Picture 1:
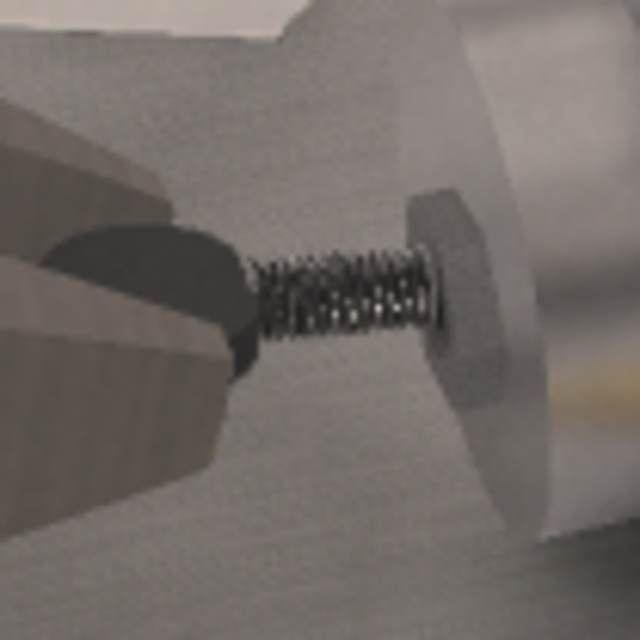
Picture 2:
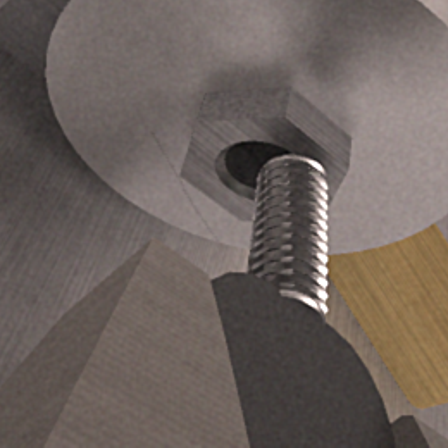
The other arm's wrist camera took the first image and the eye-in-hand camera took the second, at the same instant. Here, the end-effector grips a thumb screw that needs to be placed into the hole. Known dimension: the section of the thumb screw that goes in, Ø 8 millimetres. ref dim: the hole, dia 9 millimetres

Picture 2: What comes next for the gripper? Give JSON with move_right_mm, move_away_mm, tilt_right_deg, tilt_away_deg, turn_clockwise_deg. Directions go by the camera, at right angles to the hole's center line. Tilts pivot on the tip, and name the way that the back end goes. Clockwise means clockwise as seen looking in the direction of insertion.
{"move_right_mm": -3.6, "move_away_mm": 1.0, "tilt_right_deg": -4, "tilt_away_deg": 6, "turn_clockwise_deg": 0}
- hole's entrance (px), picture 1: (431, 304)
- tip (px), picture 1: (427, 286)
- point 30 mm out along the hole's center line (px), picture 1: (104, 371)
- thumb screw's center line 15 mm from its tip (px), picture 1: (262, 300)
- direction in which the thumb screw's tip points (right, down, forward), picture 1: [0.97, -0.07, 0.23]
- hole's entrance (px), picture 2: (261, 172)
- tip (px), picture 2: (293, 178)
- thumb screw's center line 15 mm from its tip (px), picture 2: (284, 303)
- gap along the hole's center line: 0.6 mm
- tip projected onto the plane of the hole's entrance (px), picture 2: (294, 173)
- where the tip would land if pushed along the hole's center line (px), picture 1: (434, 285)

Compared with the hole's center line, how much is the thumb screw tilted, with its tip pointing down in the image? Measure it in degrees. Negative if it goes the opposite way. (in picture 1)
+7

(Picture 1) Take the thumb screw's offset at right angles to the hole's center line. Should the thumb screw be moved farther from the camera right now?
Yes

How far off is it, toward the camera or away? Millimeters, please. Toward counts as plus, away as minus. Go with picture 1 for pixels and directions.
+3.4 mm
